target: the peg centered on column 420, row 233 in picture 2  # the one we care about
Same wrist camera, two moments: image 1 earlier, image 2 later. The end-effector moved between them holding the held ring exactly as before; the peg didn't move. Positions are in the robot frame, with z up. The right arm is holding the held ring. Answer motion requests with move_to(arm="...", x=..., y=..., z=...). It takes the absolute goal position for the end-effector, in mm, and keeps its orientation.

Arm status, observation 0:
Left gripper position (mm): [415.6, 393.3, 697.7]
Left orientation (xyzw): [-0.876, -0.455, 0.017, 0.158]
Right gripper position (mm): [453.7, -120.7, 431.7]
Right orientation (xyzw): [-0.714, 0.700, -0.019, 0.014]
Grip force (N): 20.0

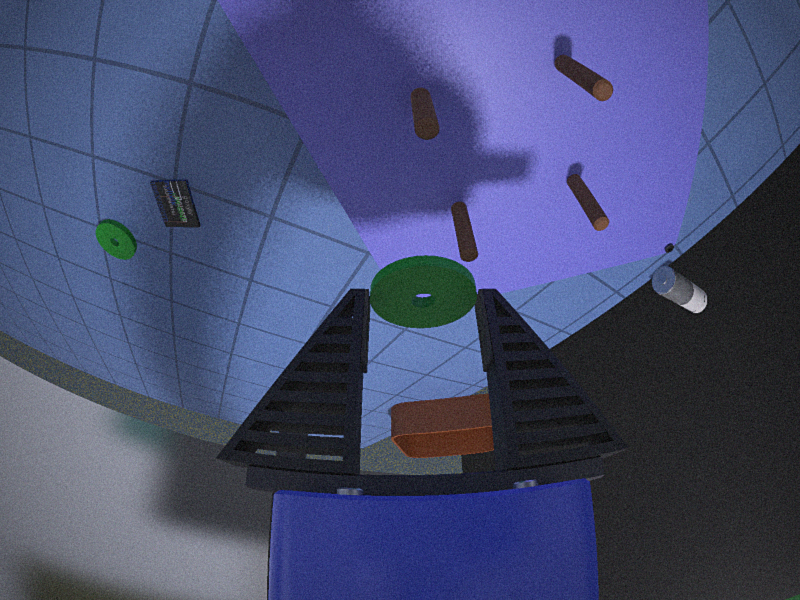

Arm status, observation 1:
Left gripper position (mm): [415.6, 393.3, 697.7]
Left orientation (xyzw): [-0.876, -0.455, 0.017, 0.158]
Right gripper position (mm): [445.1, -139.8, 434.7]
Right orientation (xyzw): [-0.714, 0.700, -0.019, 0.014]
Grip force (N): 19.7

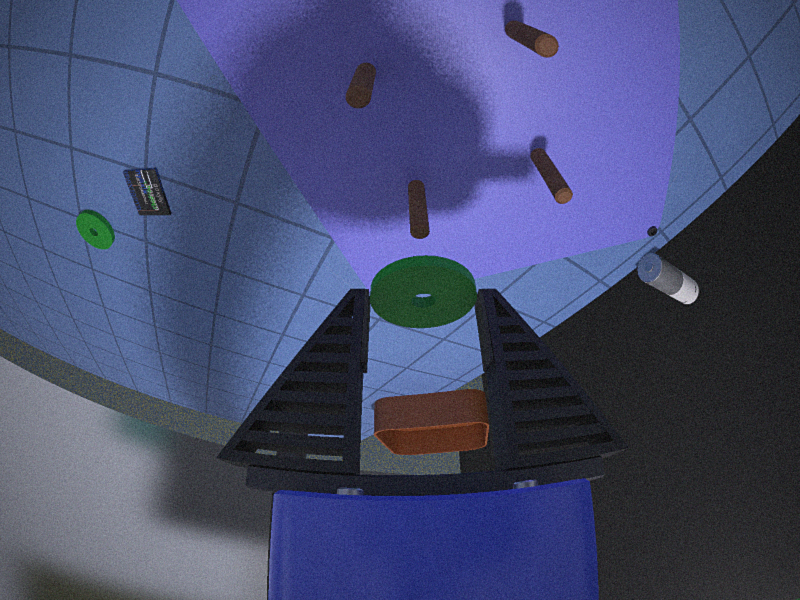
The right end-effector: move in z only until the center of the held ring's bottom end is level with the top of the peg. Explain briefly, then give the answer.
Now at [445.1, -139.8, 434.7]
Move by [0.0, 0.0, -23.7]
x: 445.1 + 0.0 = 445.1
y: -139.8 + 0.0 = -139.8
z: 434.7 - 23.7 = 411.0
Answer: move_to(arm="right", x=445.1, y=-139.8, z=411.0)

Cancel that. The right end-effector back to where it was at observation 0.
move_to(arm="right", x=453.7, y=-120.7, z=431.7)

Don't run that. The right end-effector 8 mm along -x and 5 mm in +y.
move_to(arm="right", x=437.1, y=-134.8, z=434.7)
